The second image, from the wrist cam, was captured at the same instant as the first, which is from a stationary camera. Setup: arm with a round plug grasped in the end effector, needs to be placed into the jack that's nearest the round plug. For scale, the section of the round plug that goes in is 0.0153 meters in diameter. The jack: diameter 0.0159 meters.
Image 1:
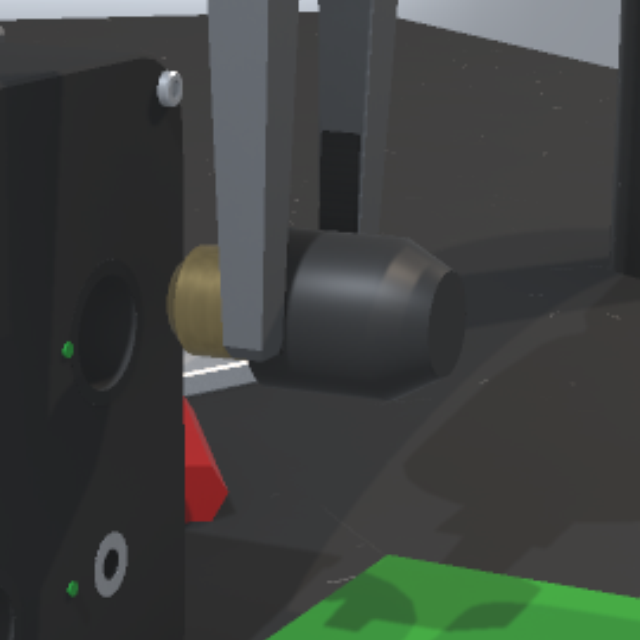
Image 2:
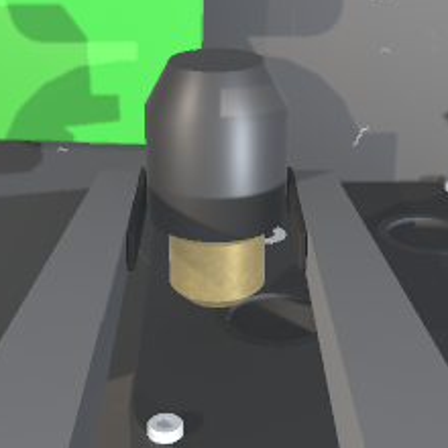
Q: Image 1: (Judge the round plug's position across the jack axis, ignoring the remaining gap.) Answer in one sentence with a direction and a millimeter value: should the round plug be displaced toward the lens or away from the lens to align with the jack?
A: It should be displaced 9 mm toward the lens.

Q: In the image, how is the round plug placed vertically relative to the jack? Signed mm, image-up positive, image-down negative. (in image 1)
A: +6 mm
